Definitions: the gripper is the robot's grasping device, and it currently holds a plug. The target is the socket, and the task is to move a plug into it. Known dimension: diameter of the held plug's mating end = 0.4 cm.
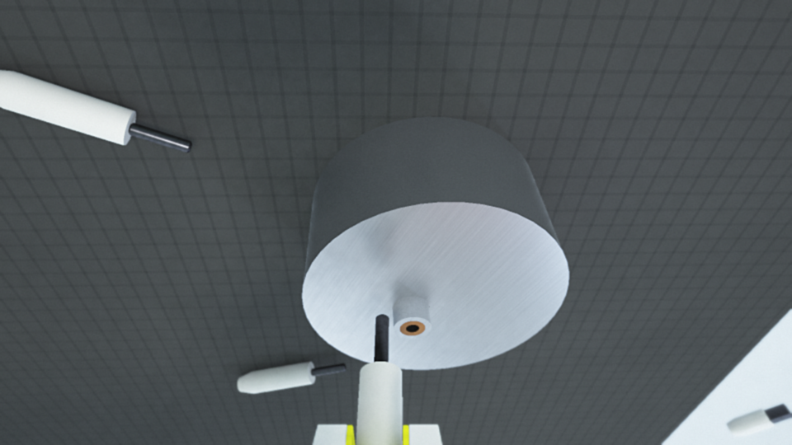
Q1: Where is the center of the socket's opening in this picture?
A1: (412, 328)

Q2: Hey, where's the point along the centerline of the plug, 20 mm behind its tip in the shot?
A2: (380, 379)

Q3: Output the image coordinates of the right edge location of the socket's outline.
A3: (419, 328)

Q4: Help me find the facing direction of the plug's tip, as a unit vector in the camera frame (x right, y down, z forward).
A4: [0.00, -0.68, 0.74]

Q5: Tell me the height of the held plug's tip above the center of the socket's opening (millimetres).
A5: 3.7 mm

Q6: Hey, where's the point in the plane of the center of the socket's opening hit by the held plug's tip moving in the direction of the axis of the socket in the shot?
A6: (382, 306)

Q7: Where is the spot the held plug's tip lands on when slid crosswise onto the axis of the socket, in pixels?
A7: (413, 338)

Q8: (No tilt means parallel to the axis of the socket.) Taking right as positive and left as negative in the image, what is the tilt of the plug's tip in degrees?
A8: 3°

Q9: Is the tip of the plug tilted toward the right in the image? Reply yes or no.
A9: yes

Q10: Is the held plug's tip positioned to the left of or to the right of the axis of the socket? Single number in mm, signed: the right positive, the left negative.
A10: -8.8

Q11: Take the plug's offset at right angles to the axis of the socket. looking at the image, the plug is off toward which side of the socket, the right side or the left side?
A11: the left side

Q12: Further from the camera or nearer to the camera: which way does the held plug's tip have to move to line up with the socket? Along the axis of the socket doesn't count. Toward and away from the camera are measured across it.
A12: Further

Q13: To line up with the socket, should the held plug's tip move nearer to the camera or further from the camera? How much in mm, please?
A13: Further, 12.1 mm
